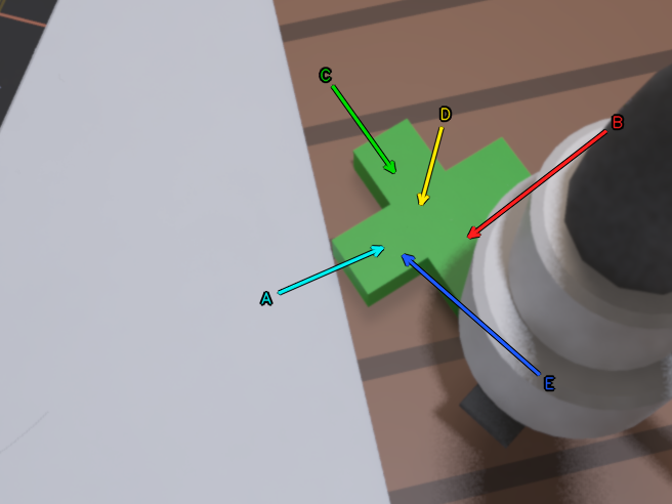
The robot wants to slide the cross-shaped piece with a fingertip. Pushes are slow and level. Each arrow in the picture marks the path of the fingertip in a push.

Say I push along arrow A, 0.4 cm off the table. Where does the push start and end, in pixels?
From (279, 292) to (381, 248)

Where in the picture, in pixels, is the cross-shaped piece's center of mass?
(435, 221)

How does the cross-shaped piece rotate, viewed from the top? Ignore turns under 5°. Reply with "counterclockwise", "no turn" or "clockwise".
no turn
